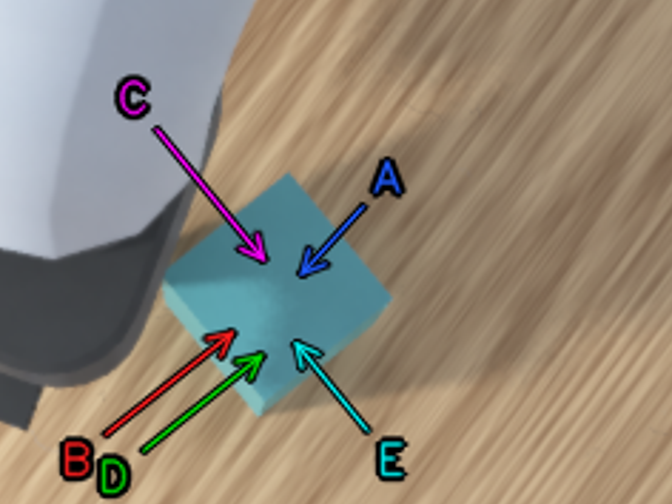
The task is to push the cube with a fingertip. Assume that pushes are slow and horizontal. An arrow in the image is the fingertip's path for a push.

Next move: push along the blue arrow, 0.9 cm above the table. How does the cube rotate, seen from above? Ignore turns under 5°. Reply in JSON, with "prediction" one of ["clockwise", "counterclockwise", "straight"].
{"prediction": "straight"}
